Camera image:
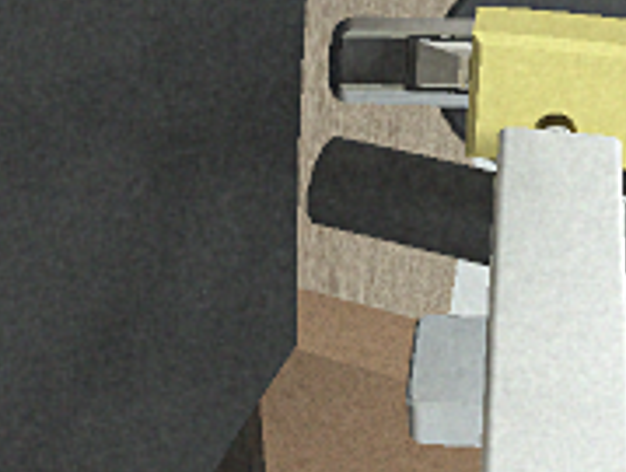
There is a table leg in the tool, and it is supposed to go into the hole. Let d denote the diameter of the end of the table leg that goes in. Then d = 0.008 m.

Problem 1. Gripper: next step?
It's lined up and straight, so guide it straight in.
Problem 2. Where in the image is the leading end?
[554, 142]
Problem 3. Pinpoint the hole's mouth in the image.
[554, 131]
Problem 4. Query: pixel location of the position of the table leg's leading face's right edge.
[574, 142]
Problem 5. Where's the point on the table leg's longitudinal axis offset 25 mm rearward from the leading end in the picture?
[554, 212]
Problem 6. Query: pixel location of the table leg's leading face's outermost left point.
[534, 142]
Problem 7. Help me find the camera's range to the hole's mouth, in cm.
18.0 cm
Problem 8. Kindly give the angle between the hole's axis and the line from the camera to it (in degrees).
29
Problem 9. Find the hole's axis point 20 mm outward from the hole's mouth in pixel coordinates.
[554, 183]
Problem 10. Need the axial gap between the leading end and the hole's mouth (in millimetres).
4.5
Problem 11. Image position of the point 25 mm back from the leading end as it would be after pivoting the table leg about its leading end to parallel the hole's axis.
[554, 212]
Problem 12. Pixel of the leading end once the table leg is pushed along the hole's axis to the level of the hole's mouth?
[554, 131]
